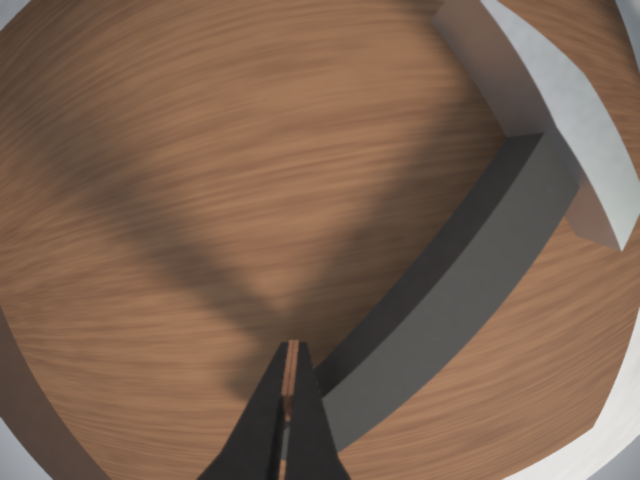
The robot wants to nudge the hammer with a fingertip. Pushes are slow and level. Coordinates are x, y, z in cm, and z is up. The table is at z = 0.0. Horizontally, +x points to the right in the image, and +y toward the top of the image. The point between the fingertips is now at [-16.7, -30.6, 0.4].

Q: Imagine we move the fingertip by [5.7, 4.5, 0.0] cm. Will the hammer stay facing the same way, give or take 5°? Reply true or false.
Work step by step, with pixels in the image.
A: The push goes from [295, 352] to [456, 236].
In the image, it goes mostly right.
The center of mass is at [561, 155]. Projected to the push's height, it's at [544, 155].
The push's line passes below the center of mass.
Pushing right, below the center of mass, turns it counterclockwise.
Answer: false
